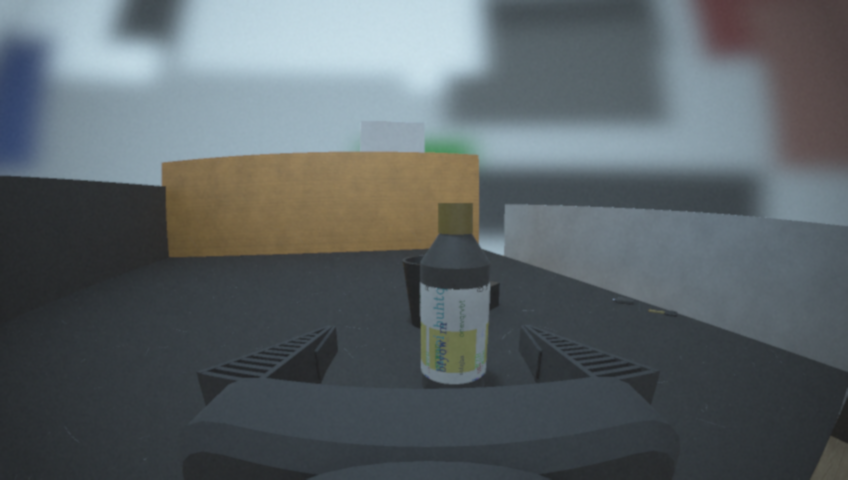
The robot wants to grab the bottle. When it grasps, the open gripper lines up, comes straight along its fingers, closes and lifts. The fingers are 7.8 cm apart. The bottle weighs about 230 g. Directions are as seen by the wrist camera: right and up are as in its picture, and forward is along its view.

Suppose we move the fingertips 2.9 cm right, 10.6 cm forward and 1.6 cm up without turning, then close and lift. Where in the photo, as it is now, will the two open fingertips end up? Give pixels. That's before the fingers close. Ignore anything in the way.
(413, 276) and (518, 274)

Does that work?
No.
